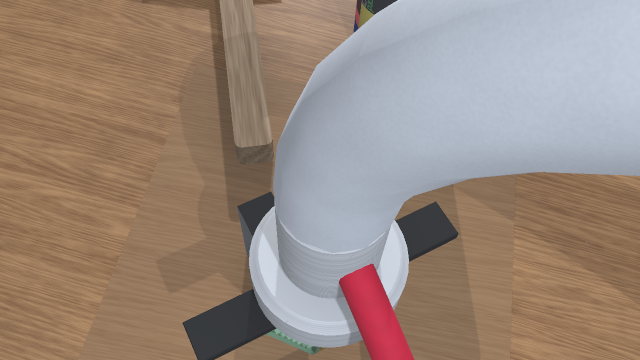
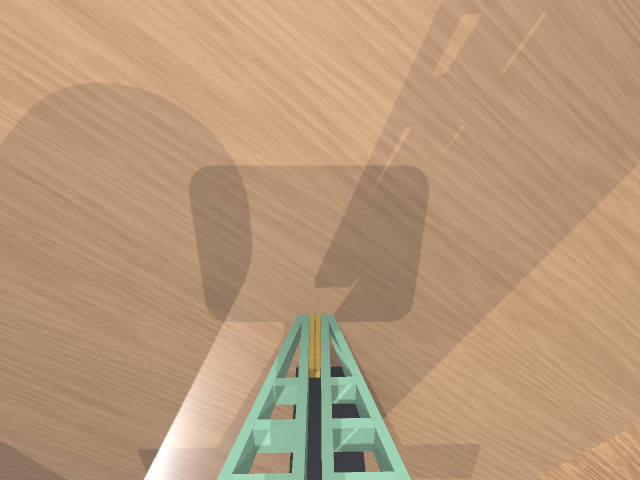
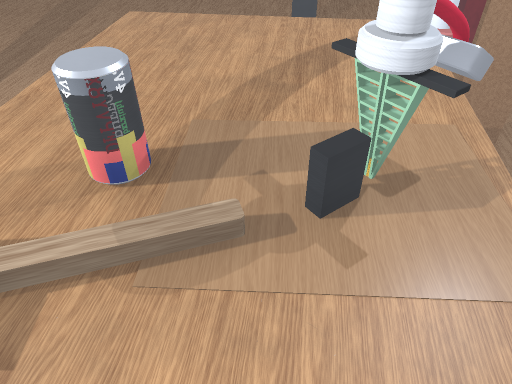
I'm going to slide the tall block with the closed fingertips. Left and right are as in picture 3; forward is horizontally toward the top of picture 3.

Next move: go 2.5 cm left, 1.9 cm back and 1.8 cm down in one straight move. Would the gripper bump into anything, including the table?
Yes.
